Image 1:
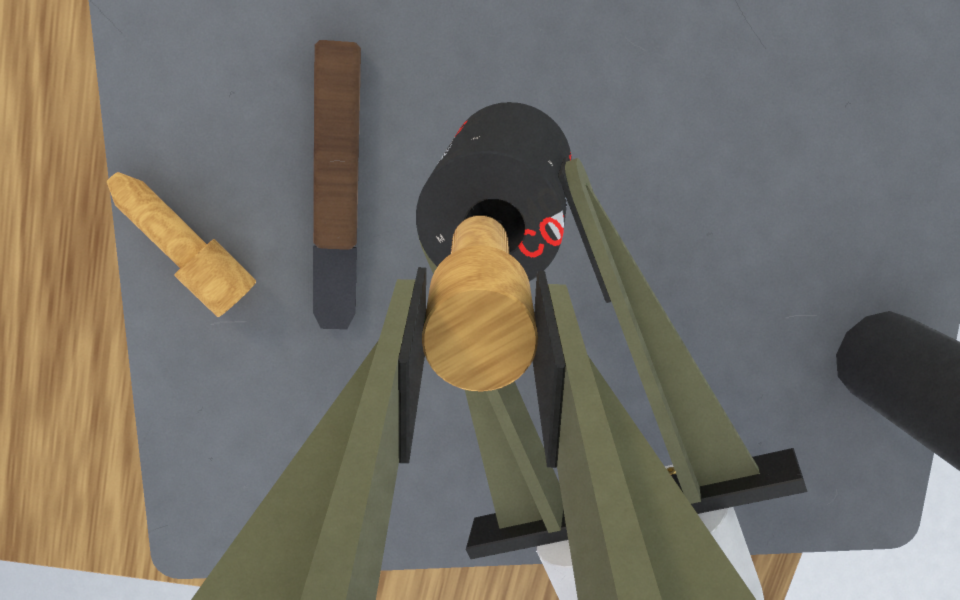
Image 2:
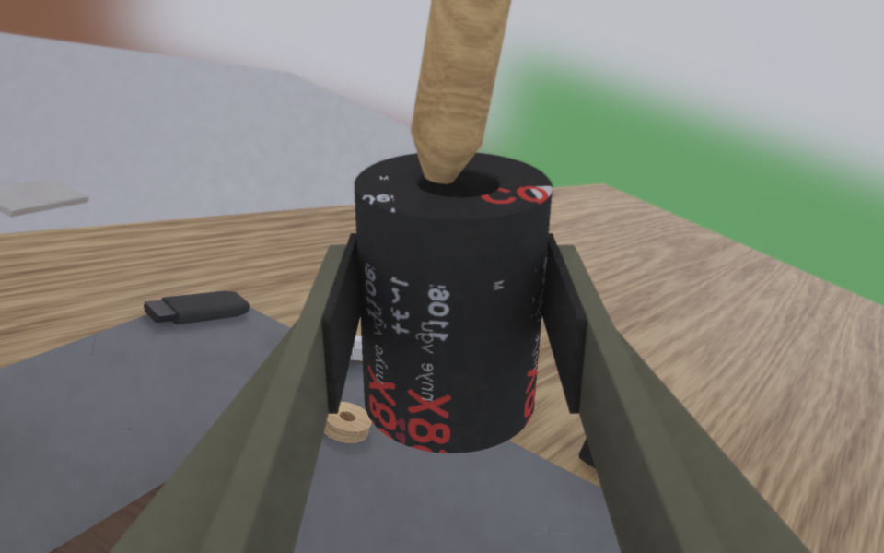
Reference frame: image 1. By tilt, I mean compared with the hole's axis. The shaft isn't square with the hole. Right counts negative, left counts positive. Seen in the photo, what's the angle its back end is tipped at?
-6.2°

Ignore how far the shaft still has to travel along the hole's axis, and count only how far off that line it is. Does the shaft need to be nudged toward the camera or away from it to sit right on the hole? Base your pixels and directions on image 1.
Toward it

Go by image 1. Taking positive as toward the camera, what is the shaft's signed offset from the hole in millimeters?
-2 mm

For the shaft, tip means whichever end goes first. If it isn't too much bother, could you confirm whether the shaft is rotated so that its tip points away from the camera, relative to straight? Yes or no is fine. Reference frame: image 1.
Yes

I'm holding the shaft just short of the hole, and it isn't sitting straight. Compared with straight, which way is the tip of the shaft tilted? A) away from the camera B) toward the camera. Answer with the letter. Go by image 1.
A

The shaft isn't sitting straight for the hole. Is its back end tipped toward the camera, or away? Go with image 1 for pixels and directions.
Toward

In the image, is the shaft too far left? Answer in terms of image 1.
Yes

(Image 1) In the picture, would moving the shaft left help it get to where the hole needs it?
No
